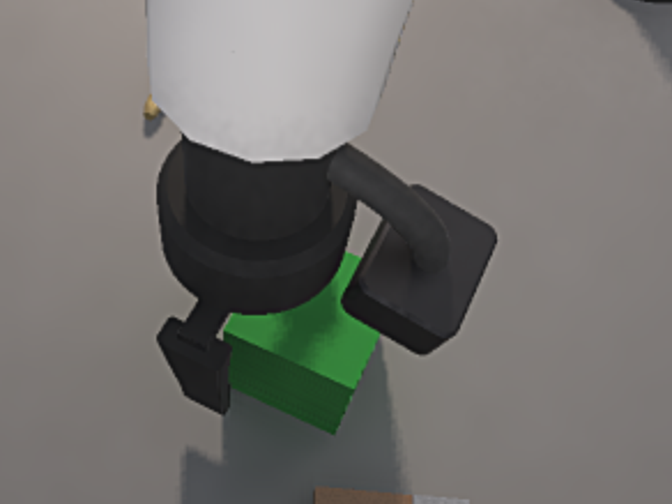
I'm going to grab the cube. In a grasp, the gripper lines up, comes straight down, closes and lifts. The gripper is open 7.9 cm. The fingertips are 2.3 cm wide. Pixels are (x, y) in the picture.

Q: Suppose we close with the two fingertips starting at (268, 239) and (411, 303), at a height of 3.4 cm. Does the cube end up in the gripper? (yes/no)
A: yes
